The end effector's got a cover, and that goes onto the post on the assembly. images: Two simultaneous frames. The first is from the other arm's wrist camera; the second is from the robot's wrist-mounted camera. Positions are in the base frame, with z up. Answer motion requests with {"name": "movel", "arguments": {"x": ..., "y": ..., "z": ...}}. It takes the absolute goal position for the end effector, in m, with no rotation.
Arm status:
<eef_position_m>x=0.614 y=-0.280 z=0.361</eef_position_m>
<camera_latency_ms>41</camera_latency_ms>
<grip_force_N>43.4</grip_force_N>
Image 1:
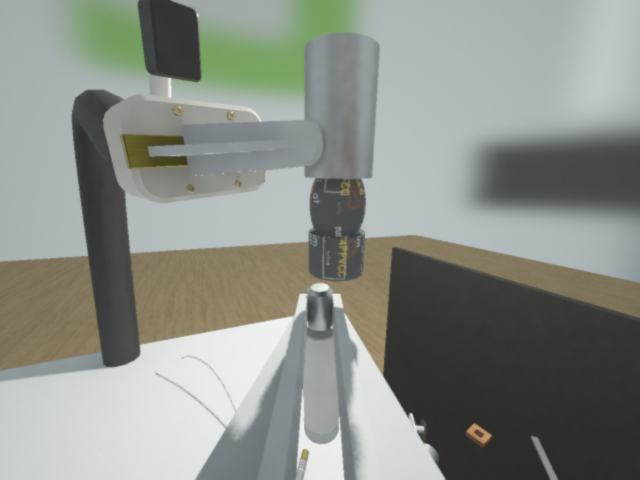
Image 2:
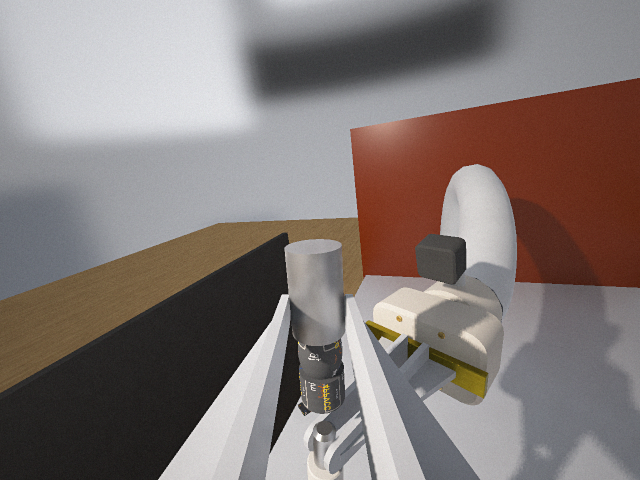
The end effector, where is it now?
x=0.614 y=-0.280 z=0.361

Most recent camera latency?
41 ms
